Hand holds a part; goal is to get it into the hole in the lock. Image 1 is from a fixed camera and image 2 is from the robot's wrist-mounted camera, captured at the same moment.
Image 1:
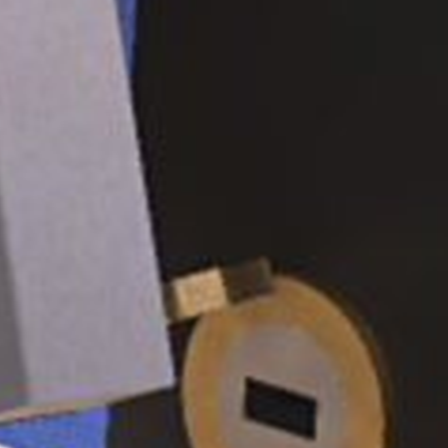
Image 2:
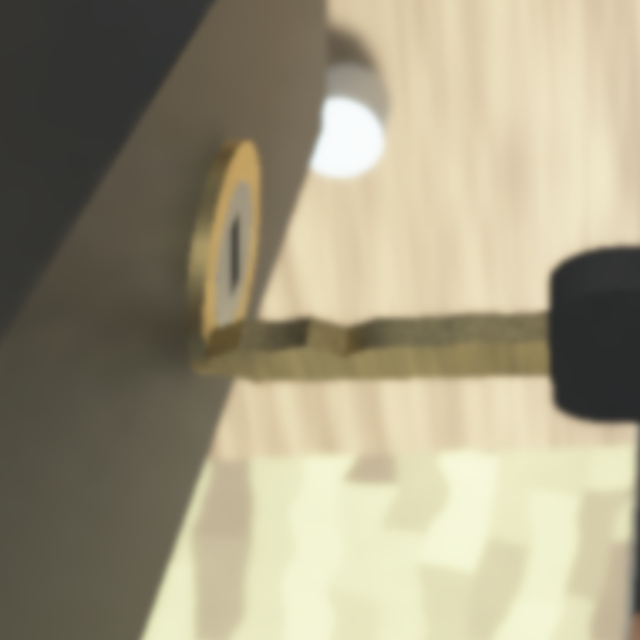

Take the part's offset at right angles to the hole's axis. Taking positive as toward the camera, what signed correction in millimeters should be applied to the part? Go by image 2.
-5.5 mm

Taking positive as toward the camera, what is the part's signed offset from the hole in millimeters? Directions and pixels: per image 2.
+5.5 mm

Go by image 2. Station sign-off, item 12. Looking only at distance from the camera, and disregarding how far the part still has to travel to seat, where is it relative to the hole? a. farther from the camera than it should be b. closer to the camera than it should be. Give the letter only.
b

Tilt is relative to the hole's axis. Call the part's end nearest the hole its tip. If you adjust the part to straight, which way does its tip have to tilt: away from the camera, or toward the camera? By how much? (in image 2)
Toward the camera, 3 degrees

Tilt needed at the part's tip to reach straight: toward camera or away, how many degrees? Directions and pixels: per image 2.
Toward, 3°

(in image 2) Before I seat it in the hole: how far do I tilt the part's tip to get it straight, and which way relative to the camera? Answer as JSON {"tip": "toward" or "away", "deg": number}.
{"tip": "toward", "deg": 3}

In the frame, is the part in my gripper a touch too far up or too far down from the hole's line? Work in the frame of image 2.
down

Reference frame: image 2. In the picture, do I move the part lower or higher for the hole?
Move it higher in the picture.

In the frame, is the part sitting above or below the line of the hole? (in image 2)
Below

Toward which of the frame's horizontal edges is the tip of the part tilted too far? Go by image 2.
Toward the bottom edge
